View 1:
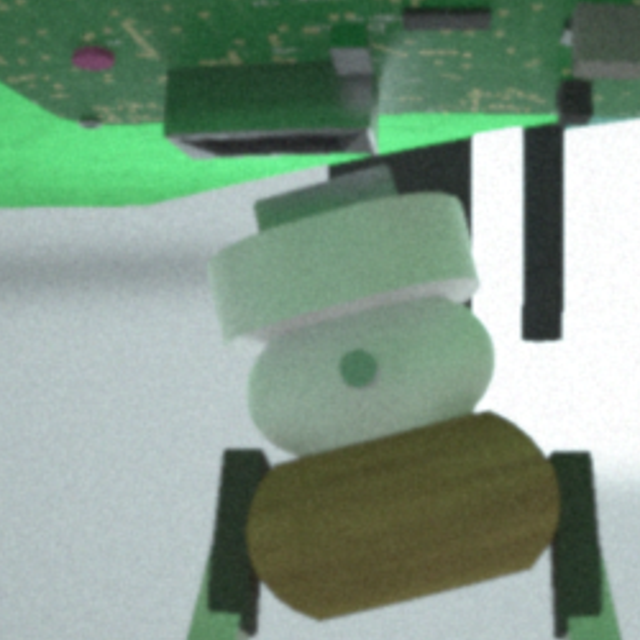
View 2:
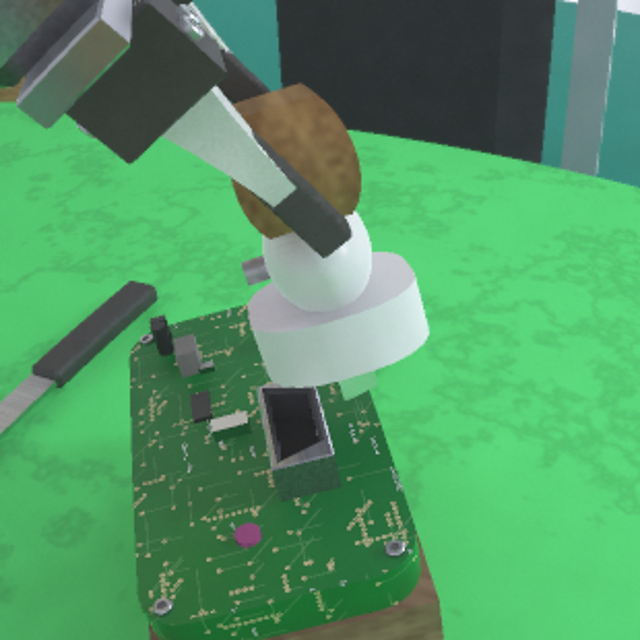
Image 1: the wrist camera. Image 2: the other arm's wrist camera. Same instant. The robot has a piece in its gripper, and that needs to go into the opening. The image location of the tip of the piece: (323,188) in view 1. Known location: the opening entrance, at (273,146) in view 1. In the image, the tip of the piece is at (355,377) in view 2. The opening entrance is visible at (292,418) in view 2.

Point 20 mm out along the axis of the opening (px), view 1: (270,284)
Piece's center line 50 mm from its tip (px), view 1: (401,494)
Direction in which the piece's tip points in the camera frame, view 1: [-0.26, -0.96, 0.09]
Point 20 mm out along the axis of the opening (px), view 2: (274,348)
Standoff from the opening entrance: 3.2 mm
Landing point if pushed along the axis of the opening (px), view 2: (357,387)
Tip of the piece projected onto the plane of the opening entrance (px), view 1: (323,169)
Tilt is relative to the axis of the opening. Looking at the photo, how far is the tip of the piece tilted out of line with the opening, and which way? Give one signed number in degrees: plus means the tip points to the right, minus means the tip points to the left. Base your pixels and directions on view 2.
5°
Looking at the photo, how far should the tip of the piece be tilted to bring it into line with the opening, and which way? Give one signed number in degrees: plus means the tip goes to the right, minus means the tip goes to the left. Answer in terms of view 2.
-5°
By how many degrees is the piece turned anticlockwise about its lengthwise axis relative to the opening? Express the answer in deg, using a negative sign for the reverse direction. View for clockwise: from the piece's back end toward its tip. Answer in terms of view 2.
0
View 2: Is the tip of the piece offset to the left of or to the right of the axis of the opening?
Right
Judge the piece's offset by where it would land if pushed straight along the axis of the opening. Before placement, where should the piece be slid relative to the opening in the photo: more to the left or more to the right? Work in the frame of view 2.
It should be slid more to the left.
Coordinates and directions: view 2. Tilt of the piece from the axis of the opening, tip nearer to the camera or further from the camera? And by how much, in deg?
Nearer, 15 degrees
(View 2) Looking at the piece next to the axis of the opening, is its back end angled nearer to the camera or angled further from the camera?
Further
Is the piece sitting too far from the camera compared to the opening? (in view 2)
Yes
